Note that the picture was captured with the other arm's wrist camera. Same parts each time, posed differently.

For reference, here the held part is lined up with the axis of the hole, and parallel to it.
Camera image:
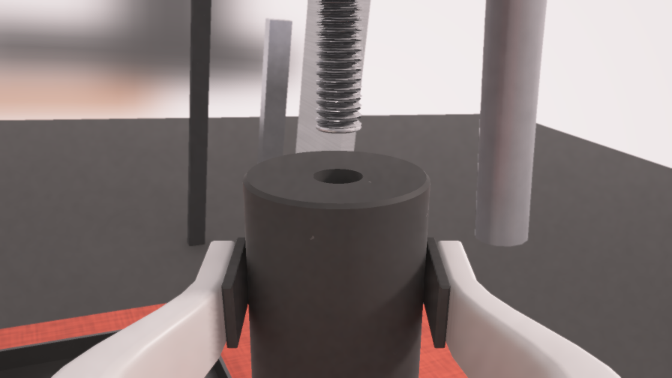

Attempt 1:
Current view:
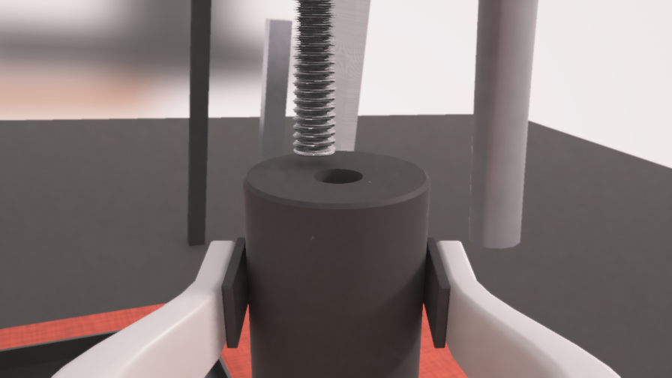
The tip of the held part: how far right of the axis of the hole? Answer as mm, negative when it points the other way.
-5.3
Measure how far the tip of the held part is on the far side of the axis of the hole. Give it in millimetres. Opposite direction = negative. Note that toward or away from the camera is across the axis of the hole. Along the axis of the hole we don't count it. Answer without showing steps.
9.3
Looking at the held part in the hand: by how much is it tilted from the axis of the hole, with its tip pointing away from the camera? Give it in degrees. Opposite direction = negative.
-2
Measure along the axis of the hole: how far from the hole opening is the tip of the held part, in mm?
2.8 mm
